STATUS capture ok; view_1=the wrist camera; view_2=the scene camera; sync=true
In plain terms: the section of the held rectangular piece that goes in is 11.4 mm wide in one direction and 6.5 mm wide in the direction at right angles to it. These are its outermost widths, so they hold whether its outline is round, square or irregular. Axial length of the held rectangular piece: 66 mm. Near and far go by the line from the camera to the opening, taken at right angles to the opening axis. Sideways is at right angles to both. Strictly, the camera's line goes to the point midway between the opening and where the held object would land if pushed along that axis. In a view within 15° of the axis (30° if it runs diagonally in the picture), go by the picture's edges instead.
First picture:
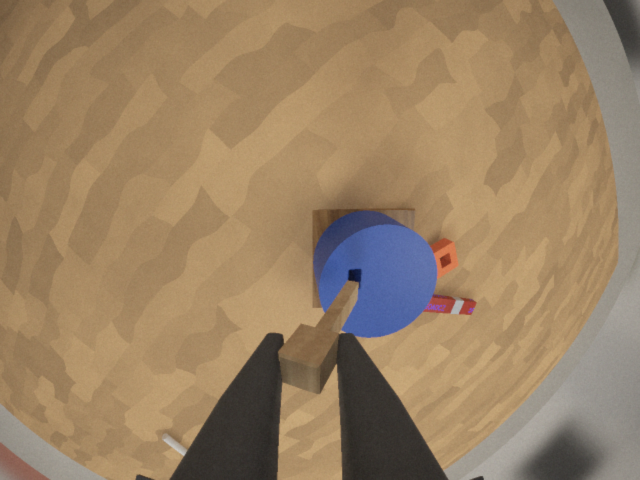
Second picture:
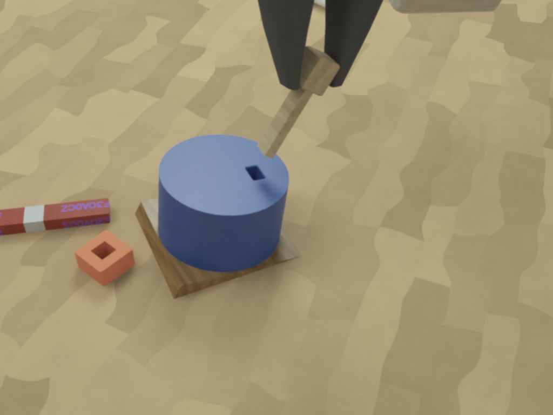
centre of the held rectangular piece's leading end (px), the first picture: (352, 290)
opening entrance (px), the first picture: (354, 279)
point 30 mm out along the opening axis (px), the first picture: (367, 304)
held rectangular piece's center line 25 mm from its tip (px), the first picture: (337, 315)
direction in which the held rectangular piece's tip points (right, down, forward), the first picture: [0.40, -0.32, 0.86]
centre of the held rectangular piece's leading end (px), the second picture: (264, 152)
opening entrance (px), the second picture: (255, 172)
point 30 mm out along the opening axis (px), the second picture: (260, 131)
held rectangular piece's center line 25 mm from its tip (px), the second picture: (286, 116)
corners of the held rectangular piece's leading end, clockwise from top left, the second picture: (256, 145), (264, 148), (273, 158), (264, 156)
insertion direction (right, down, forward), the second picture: [-0.12, 0.75, 0.65]
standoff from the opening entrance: 1.43 cm
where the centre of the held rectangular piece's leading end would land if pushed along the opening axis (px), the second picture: (262, 171)
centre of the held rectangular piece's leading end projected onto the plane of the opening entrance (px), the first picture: (347, 279)
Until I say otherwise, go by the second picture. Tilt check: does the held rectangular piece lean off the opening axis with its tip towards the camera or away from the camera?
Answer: towards
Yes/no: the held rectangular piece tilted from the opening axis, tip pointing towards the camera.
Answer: yes
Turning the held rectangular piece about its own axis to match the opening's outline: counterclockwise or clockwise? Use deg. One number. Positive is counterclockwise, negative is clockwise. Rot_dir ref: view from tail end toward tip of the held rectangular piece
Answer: 0
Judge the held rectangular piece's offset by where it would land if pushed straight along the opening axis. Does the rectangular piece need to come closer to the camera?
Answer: Yes.
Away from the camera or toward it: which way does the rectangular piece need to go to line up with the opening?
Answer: toward
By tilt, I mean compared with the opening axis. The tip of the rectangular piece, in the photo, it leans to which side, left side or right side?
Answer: left
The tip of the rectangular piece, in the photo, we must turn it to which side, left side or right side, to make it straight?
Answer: right
